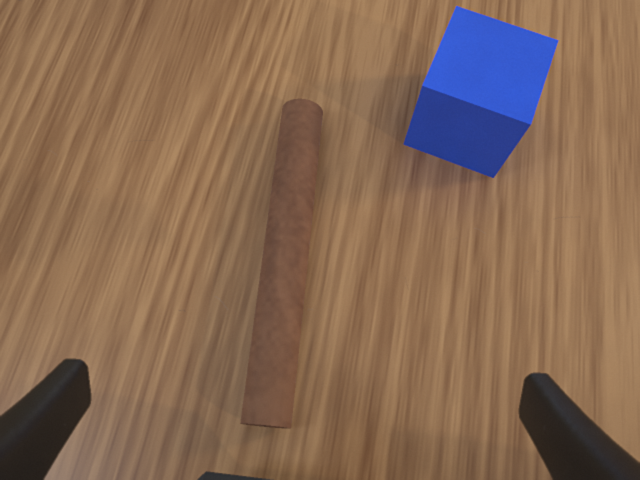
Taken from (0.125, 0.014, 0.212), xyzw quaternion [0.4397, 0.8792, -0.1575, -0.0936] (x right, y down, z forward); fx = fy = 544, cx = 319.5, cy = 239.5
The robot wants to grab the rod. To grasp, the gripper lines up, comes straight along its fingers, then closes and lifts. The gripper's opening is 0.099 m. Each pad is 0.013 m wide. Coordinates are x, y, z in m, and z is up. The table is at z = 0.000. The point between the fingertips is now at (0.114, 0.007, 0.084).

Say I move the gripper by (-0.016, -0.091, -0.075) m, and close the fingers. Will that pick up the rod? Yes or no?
No
